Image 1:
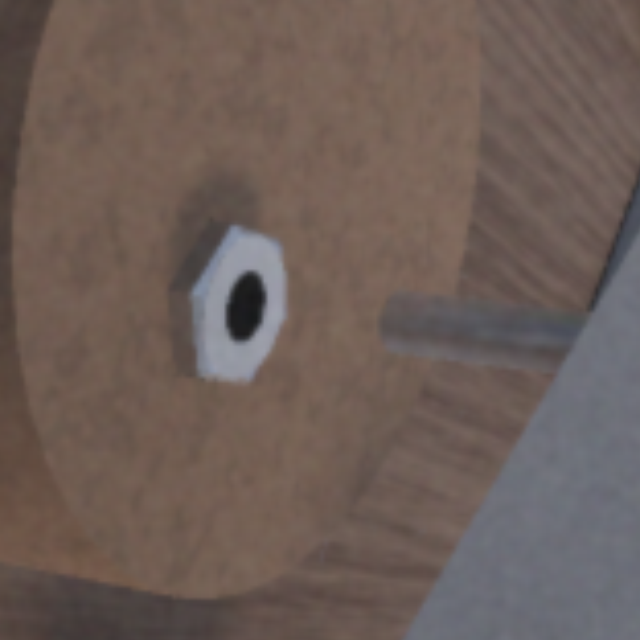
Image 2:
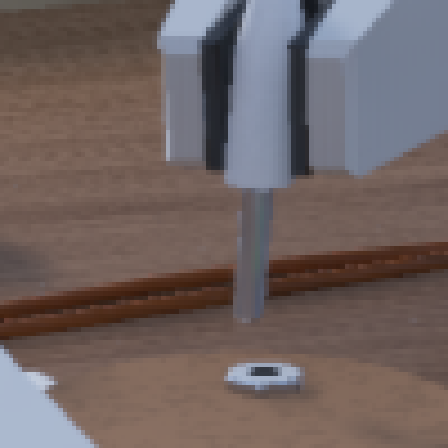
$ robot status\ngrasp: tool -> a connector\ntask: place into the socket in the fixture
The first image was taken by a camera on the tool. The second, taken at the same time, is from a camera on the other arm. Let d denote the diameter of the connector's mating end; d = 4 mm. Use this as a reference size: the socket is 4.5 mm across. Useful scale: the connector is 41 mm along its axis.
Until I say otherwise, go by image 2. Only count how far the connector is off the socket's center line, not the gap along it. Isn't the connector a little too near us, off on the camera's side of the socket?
Yes
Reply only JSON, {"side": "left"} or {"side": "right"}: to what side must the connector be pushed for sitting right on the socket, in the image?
{"side": "right"}
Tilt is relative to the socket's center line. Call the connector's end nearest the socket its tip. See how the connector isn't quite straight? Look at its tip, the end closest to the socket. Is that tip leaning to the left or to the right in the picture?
Left
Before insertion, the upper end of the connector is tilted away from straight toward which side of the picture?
Right
